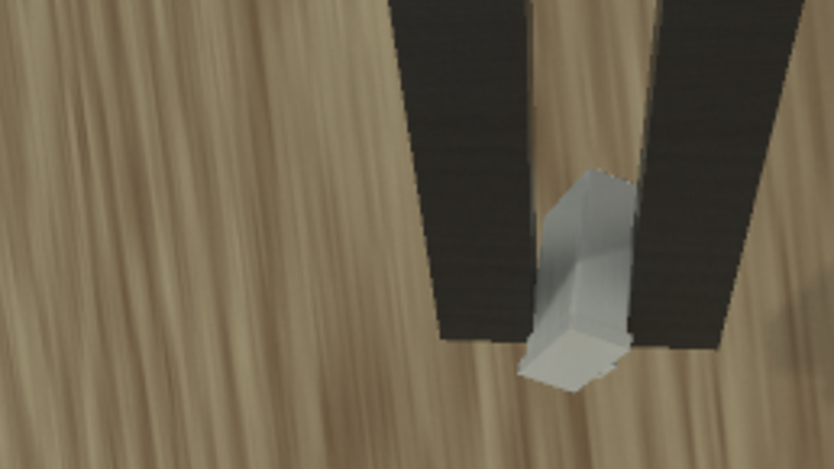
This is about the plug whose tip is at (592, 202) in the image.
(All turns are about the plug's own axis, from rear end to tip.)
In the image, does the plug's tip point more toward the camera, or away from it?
away
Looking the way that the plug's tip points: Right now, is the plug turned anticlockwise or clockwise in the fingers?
clockwise
